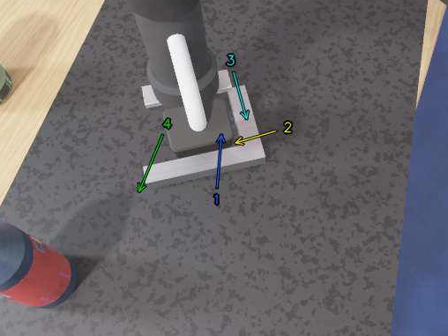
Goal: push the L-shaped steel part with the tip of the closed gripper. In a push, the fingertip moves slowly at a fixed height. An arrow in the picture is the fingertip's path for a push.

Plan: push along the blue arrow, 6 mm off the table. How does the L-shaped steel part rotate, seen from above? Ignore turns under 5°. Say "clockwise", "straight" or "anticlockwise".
straight

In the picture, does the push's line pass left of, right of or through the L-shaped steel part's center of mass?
Through it

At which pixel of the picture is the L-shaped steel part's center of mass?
[220, 146]

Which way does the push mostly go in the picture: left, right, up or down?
up

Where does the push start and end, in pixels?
From [217, 187] to [221, 135]
